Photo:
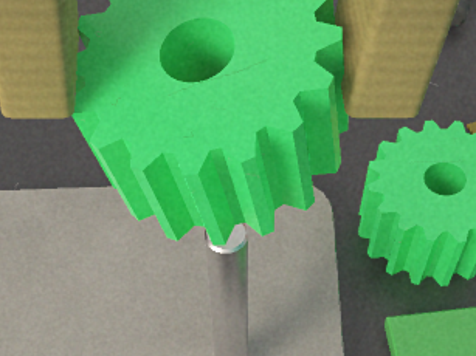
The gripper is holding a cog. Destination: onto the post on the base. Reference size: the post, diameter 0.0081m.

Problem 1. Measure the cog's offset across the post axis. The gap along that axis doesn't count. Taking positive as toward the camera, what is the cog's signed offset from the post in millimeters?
+2.2 mm

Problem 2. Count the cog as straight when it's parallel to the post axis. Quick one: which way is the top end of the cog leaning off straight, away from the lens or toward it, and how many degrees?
Toward the lens, 6.8°

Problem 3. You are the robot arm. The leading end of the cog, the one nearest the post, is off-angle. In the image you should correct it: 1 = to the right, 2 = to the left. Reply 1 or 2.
2
